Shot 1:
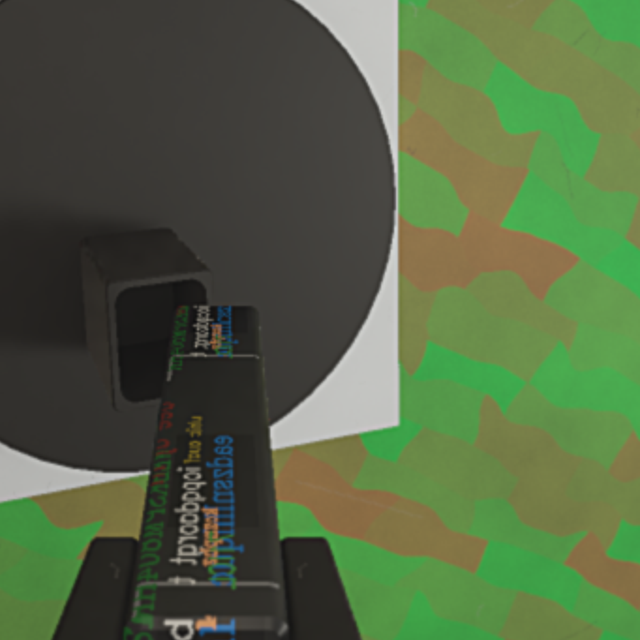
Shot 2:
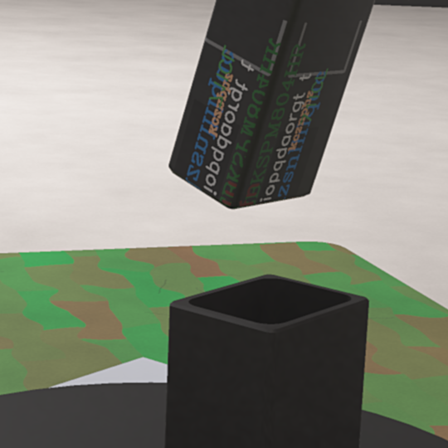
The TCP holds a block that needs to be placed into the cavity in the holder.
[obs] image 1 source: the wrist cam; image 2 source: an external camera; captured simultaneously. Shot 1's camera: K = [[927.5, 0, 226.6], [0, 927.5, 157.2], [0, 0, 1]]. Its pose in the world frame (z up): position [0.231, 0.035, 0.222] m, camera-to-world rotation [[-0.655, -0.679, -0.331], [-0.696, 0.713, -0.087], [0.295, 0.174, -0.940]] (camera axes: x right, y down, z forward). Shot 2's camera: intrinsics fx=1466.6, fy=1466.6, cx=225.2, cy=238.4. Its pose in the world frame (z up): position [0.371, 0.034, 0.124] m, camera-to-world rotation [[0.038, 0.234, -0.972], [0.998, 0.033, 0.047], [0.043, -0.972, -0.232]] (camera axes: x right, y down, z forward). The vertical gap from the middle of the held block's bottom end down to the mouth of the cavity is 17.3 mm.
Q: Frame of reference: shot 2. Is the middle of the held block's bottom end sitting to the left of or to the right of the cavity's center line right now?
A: Left
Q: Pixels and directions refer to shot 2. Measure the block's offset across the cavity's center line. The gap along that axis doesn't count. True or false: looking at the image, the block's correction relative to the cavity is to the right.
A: True
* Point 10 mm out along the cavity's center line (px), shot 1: [176, 361]
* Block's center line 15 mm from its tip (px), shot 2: [267, 91]
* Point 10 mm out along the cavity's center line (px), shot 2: [274, 235]
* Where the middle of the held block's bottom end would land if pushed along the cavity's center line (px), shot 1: [189, 323]
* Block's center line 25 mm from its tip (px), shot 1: [214, 432]
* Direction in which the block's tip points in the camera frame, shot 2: [-0.27, 0.88, 0.40]
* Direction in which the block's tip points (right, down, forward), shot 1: [0.00, -0.20, 0.98]
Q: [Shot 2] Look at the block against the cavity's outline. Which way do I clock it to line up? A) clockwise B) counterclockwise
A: B
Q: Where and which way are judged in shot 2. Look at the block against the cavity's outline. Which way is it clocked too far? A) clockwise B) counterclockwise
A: A
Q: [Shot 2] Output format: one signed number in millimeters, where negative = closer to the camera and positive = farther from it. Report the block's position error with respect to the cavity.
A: 1.0
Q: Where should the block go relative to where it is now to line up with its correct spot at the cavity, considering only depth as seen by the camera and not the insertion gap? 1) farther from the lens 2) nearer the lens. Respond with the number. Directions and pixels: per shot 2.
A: 2
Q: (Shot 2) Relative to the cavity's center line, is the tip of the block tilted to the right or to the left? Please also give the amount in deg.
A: 14° left
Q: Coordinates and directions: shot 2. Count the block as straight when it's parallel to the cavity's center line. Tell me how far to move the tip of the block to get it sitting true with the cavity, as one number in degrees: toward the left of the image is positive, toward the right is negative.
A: -14°
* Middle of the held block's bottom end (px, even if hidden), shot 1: [216, 359]
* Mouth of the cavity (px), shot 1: [163, 340]
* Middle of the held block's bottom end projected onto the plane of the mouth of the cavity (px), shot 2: [233, 296]
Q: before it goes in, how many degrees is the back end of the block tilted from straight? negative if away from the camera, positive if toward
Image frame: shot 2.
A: +10°
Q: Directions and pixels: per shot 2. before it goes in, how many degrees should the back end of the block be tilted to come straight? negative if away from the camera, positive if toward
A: -10°
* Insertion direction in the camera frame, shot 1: [-0.29, -0.17, 0.94]
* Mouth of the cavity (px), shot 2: [271, 299]
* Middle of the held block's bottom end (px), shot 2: [239, 183]
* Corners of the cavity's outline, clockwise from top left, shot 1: [113, 289], [205, 276], [210, 389], [121, 405]
